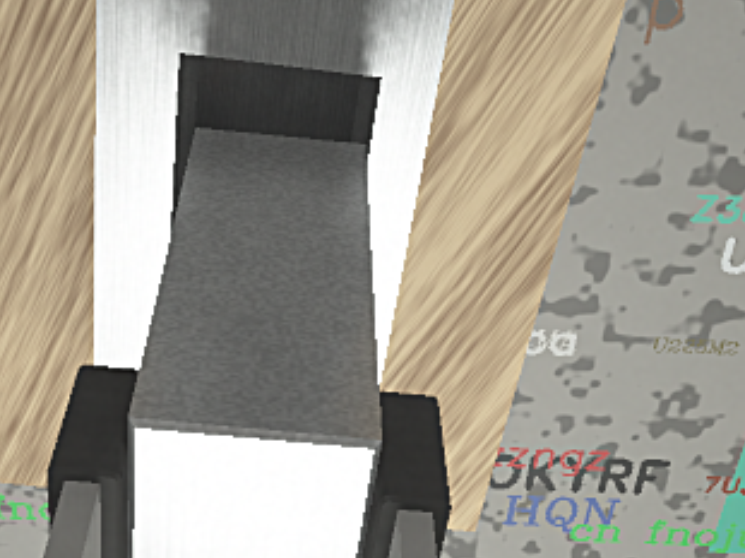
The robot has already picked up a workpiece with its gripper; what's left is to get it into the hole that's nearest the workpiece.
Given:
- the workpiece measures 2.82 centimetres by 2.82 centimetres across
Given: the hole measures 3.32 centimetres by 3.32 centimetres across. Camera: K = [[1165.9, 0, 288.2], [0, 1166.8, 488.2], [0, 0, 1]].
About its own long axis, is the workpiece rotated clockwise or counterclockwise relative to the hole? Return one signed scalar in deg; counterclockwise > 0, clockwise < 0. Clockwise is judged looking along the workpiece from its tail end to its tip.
+1
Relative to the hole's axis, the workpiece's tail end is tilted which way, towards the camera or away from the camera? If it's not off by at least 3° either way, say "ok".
ok
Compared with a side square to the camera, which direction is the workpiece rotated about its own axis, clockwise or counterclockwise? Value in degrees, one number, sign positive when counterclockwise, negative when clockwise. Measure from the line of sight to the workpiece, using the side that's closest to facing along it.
0
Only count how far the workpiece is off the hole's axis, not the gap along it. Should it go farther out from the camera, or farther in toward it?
Farther in toward the camera, 7.0 mm.
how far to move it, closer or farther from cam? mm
closer, 7.0 mm
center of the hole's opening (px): (270, 161)
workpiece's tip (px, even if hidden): (274, 212)
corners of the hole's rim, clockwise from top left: (179, 52), (381, 77), (352, 258), (169, 237)
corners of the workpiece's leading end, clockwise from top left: (200, 131), (360, 146), (341, 287), (194, 273)
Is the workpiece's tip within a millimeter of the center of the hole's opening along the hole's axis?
no
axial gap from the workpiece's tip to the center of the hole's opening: 4.8 mm
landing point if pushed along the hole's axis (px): (275, 200)
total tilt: 0°
